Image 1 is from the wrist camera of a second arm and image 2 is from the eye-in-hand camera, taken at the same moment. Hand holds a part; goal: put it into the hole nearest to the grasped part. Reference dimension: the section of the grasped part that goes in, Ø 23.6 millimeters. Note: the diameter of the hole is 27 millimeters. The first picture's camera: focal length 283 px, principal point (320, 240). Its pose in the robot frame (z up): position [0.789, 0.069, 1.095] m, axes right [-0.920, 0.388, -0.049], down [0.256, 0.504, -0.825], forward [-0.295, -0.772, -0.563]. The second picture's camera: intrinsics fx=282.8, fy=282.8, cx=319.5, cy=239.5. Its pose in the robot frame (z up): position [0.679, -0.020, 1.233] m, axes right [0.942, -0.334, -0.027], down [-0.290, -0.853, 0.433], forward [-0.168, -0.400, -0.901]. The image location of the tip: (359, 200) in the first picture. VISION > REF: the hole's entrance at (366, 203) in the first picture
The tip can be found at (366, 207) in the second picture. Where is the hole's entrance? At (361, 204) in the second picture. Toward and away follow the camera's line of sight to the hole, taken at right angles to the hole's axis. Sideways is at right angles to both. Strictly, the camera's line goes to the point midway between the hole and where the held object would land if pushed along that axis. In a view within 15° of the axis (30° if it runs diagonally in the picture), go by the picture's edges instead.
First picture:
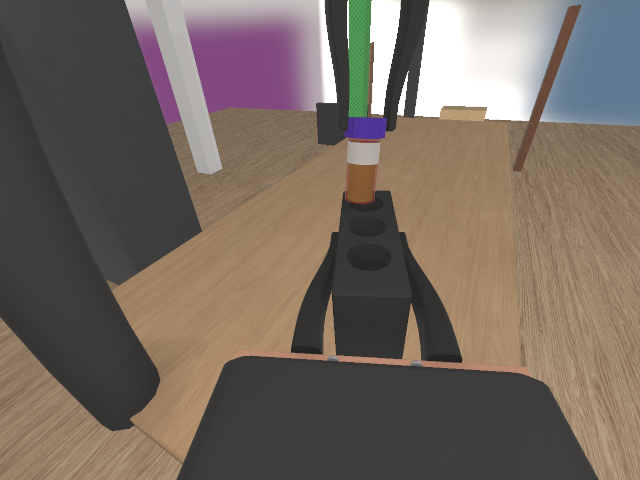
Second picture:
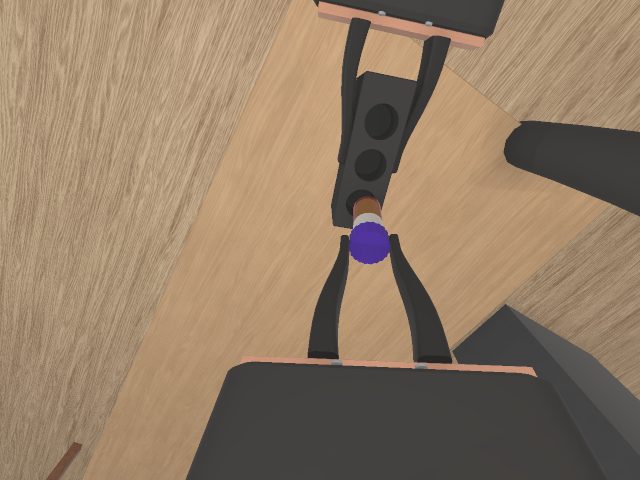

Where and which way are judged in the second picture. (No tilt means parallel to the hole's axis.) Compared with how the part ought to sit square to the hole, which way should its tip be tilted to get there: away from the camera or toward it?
Away from the camera
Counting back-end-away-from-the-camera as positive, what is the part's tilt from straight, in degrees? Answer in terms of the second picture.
5.9 degrees
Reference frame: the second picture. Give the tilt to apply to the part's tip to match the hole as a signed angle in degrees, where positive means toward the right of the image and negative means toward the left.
-9.1°
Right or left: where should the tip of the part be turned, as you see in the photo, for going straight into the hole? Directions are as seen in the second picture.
left
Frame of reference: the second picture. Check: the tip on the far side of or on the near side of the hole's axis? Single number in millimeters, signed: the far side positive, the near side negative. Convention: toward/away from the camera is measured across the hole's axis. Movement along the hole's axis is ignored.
5
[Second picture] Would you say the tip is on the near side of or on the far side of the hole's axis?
far side
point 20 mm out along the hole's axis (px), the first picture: (366, 180)
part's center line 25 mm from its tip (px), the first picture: (362, 168)
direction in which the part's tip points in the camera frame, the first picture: [-0.02, 0.91, 0.42]
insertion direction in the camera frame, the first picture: [0.07, 0.82, 0.56]
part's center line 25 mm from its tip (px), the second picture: (367, 222)
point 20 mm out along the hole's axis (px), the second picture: (364, 211)
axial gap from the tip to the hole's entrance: 2 mm
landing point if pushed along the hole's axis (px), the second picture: (366, 206)
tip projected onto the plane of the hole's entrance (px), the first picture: (359, 202)
